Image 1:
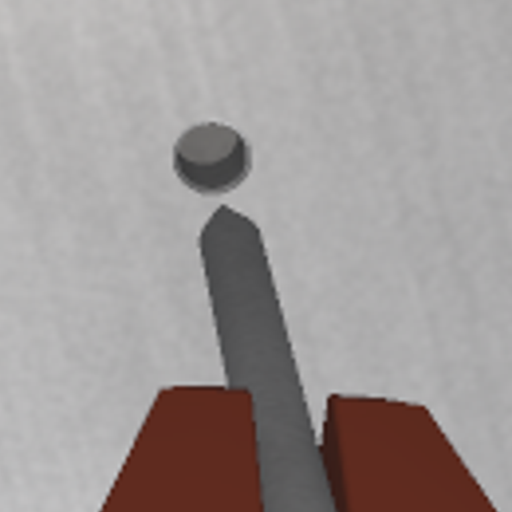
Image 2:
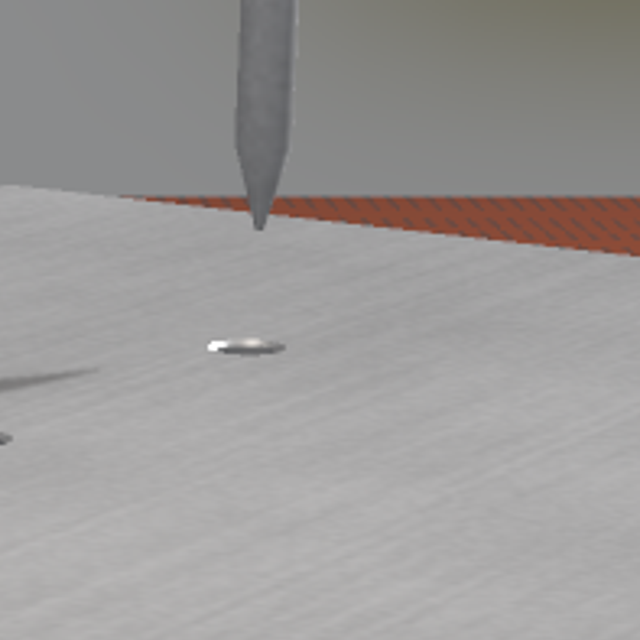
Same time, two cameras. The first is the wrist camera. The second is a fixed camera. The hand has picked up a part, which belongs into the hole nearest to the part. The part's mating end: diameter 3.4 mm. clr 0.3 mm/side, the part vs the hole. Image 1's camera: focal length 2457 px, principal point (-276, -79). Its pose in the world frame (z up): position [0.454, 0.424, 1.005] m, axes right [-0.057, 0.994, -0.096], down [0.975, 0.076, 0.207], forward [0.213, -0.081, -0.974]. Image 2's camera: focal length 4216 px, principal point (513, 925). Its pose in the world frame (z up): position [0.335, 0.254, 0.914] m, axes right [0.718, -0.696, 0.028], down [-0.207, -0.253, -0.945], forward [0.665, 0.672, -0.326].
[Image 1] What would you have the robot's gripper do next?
Move the part 0.08 cm closer to the camera. Then push it straight in.
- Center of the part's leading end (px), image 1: (222, 209)
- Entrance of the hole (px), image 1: (212, 157)
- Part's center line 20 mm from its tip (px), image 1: (257, 355)
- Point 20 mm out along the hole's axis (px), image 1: (251, 275)
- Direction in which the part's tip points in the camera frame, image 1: [0.11, -0.24, 0.96]
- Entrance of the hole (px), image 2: (246, 347)
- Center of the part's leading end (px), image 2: (259, 229)
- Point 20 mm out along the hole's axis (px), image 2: (249, 4)
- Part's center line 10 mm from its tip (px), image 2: (267, 57)
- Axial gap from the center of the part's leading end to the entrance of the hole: 0.69 cm
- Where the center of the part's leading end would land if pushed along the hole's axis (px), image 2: (258, 345)
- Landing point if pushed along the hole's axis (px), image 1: (210, 171)
